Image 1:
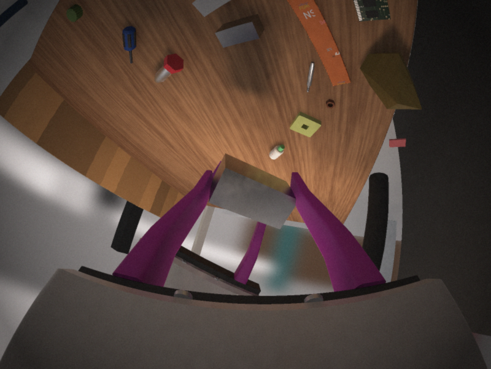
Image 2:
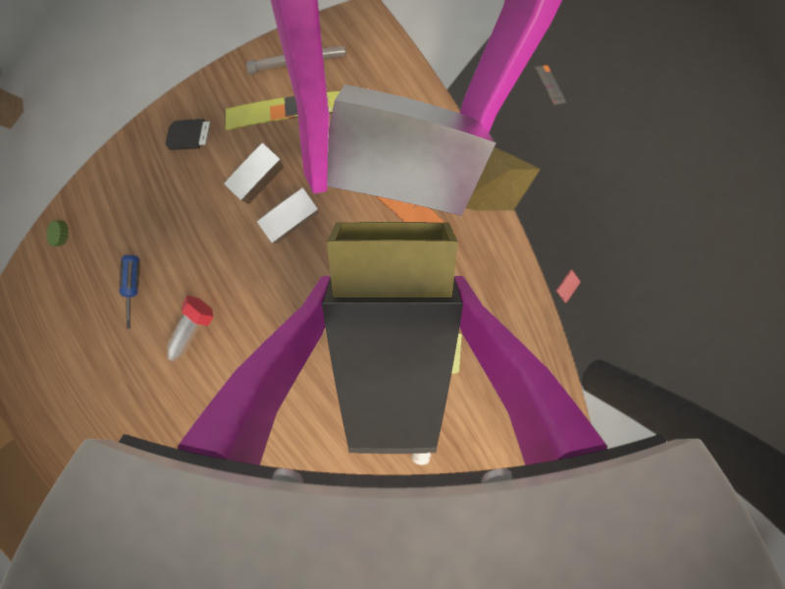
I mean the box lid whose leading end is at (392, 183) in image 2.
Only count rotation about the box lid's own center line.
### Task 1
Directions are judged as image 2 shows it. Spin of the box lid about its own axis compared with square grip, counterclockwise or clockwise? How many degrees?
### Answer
27° clockwise
